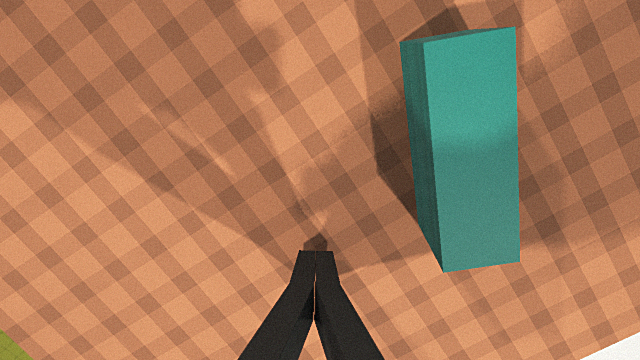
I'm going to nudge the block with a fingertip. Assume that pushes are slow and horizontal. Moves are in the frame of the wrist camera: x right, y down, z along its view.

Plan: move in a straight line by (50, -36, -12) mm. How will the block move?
It slides, and turns counterclockwise by about 40° (seen from above).

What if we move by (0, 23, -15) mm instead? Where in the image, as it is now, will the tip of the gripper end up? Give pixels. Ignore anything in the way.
(314, 341)

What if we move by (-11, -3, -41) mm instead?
(274, 286)
